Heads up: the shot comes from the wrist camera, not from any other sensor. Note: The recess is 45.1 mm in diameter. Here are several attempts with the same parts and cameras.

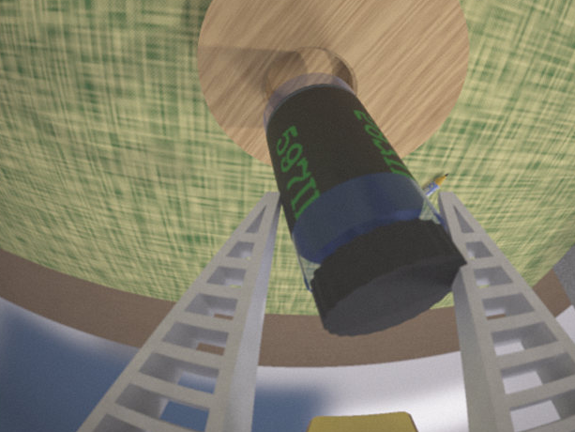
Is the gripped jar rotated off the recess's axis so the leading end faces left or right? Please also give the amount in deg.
Left, 12°

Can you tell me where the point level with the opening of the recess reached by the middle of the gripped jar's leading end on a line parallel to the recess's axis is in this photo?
(309, 91)

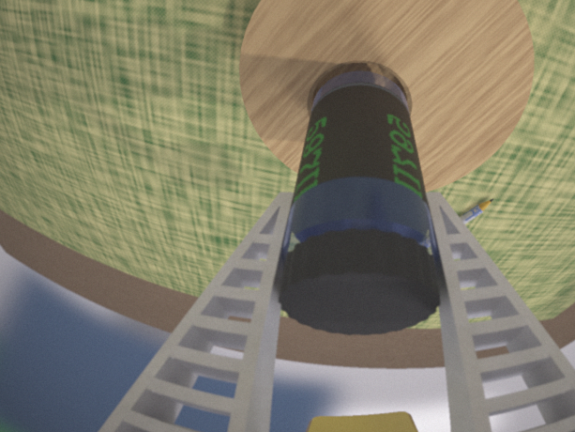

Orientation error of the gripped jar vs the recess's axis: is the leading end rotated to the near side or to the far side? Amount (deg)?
0°

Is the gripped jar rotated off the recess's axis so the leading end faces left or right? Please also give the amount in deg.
0°

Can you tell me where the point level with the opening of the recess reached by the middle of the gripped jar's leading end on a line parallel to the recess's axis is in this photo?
(360, 108)

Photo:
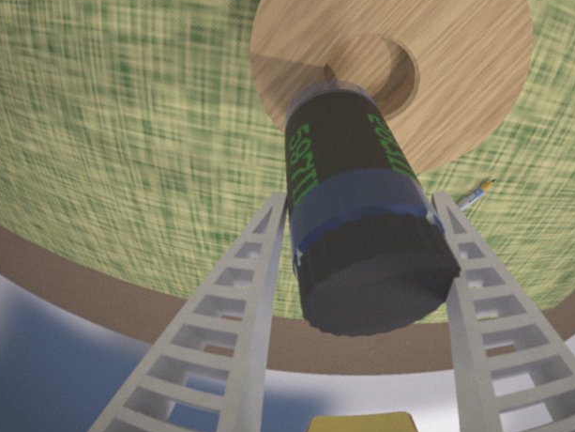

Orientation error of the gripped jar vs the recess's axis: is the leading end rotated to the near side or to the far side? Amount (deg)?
Far side, 3°

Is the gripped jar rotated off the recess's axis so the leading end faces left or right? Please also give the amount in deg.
Left, 9°

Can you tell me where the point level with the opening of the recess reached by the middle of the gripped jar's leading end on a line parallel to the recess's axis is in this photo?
(331, 108)

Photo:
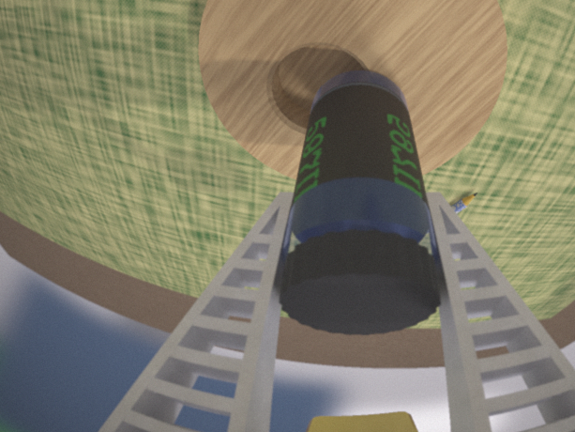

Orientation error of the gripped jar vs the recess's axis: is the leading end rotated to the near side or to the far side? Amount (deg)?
0°

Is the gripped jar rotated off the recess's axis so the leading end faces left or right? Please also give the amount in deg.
0°

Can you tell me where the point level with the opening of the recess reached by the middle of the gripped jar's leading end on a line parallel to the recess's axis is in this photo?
(359, 111)

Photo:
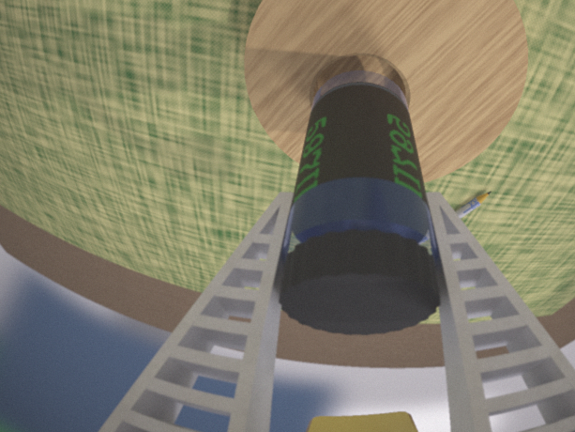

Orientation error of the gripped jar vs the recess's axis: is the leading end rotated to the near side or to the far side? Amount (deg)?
0°

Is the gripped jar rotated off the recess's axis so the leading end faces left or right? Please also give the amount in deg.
0°

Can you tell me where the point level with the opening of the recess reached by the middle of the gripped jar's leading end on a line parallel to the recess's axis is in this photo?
(359, 99)

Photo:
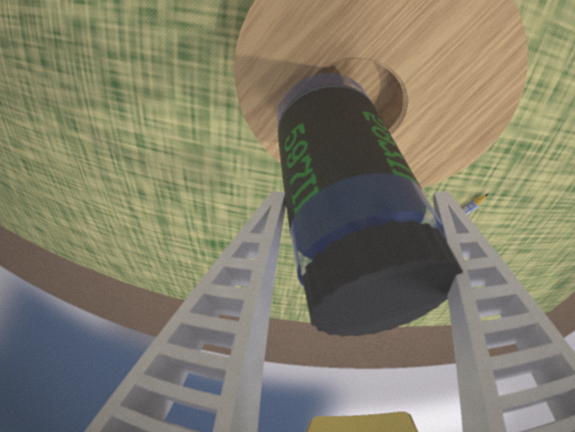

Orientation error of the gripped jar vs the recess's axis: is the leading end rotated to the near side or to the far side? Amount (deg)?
Far side, 1°

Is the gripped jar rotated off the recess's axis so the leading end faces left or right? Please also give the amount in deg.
Left, 12°

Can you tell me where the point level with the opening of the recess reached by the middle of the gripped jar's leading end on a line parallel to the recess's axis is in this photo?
(324, 109)

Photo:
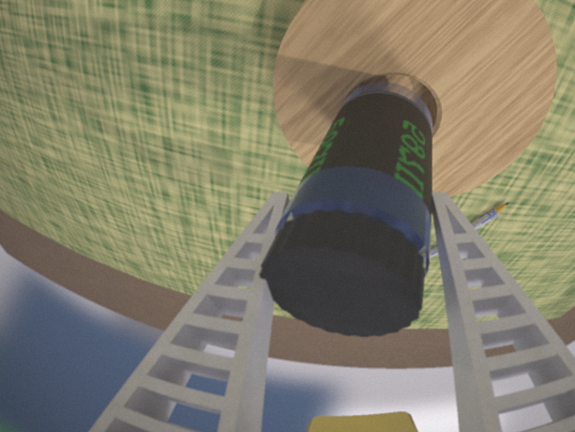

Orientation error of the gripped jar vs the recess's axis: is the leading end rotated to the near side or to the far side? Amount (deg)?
Far side, 8°

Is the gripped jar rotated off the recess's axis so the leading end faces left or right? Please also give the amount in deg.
Right, 10°

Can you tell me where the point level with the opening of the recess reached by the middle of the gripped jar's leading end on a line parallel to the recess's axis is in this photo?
(384, 118)

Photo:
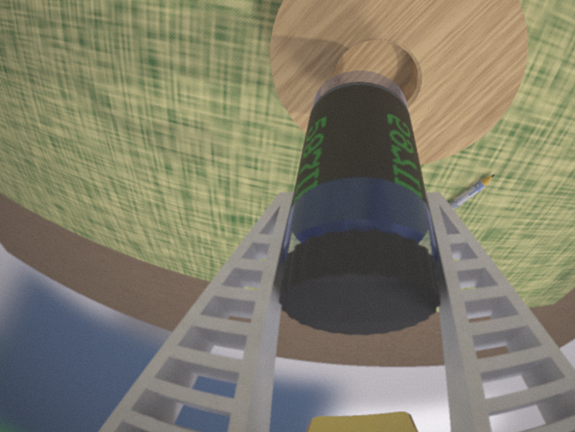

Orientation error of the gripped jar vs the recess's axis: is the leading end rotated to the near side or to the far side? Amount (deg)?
0°

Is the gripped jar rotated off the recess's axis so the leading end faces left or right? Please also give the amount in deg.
0°

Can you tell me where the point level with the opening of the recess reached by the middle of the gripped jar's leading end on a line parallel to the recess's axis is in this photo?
(359, 82)
